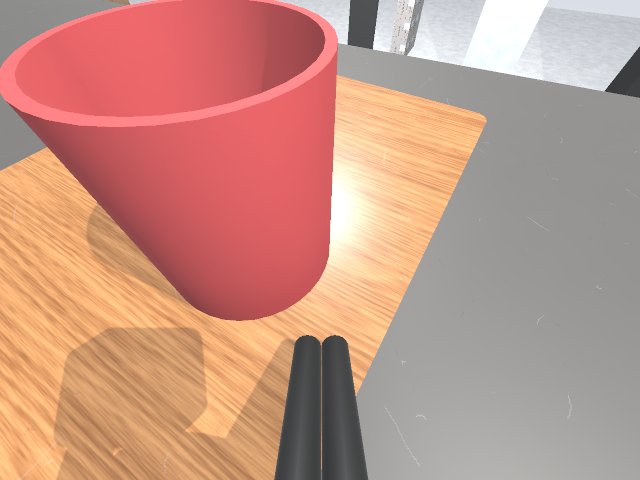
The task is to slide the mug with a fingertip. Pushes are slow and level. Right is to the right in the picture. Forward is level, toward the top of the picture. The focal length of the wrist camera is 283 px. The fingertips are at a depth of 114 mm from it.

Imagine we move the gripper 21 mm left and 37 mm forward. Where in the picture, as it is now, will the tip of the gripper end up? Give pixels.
[277, 276]

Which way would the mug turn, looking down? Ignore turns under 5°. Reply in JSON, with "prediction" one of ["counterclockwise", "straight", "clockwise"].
{"prediction": "straight"}

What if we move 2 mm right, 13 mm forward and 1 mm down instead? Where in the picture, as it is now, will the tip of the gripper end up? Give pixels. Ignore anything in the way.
[325, 327]
